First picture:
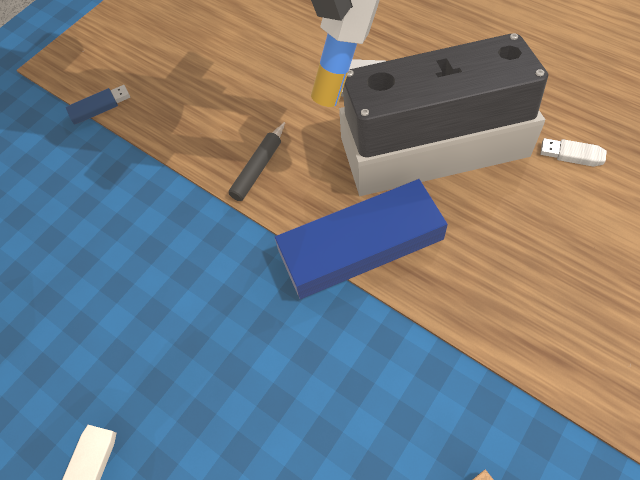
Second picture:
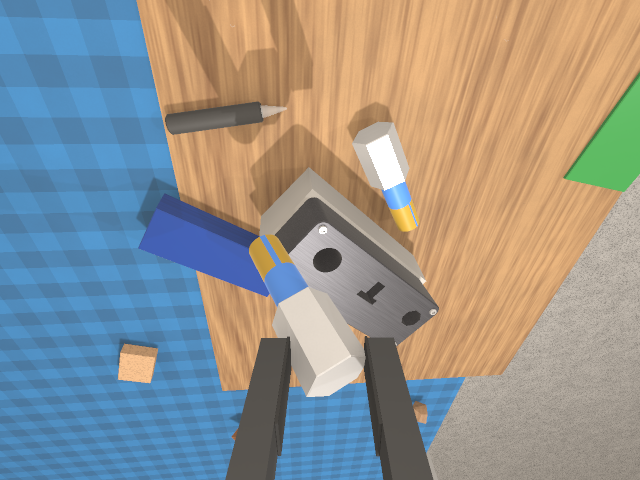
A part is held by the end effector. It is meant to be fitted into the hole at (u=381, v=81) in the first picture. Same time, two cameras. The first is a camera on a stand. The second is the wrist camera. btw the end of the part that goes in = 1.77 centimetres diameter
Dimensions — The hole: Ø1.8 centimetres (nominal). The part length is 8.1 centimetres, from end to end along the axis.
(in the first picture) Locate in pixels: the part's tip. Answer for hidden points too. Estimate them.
[324, 98]
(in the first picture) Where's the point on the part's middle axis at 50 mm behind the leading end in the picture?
[347, 22]
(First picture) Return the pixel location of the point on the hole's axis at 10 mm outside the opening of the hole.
[380, 68]
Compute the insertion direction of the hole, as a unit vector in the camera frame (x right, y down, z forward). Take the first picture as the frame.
[0.10, 0.58, 0.81]
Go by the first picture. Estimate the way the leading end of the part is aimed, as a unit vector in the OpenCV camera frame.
[-0.24, 0.67, 0.70]
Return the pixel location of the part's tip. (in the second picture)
[264, 247]
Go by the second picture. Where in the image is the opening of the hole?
[327, 260]
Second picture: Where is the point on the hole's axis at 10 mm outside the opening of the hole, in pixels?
[330, 270]
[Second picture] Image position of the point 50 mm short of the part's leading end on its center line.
[304, 317]
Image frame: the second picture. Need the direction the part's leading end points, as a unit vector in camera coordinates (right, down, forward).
[-0.46, -0.62, 0.63]
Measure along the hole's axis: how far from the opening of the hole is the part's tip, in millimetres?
6.8 mm
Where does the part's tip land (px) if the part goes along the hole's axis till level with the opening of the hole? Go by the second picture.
[264, 240]
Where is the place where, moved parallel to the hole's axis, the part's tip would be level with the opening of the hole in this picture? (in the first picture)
[325, 106]
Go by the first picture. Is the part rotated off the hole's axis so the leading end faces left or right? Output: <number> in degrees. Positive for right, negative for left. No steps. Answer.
-20
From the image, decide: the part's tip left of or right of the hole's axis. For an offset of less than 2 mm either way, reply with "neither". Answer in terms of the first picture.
left
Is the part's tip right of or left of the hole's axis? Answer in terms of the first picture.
left
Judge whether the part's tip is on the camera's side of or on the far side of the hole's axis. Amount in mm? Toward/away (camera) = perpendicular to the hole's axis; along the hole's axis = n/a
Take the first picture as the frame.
camera's side, 19.5 mm
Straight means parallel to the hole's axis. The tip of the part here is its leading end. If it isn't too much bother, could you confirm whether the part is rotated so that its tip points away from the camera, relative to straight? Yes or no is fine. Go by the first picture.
No
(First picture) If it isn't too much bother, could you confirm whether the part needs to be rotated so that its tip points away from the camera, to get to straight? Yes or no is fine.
Yes
